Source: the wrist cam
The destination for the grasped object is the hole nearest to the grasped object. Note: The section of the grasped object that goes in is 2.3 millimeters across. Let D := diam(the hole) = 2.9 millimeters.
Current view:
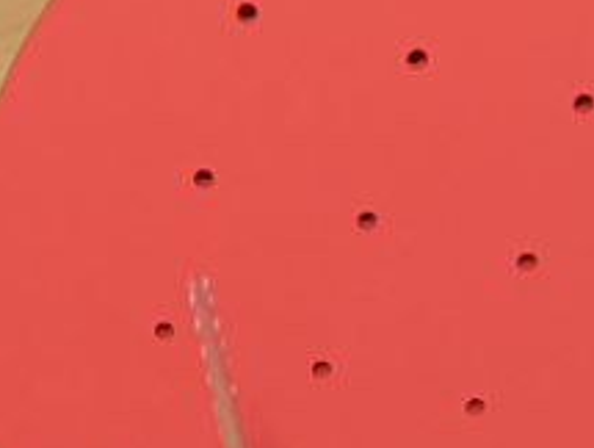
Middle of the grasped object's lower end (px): (194, 270)
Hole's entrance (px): (203, 179)
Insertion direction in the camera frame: [0.00, -0.35, 0.94]
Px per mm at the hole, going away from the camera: 7.1
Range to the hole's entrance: 18.4 cm
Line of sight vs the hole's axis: 17°
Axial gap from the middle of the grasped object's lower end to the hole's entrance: 0.0321 m
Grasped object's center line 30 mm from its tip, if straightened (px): (178, 382)
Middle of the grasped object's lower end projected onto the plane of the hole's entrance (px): (206, 188)

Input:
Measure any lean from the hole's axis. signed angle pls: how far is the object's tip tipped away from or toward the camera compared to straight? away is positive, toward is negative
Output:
-6°

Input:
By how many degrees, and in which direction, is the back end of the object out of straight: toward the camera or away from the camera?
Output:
6°, away from the camera

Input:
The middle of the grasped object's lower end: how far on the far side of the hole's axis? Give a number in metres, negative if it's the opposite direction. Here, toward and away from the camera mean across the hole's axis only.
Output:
+0.0012

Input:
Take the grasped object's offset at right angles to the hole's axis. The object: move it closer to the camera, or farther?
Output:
Closer

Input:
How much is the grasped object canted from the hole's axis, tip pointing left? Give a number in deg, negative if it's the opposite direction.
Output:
+10
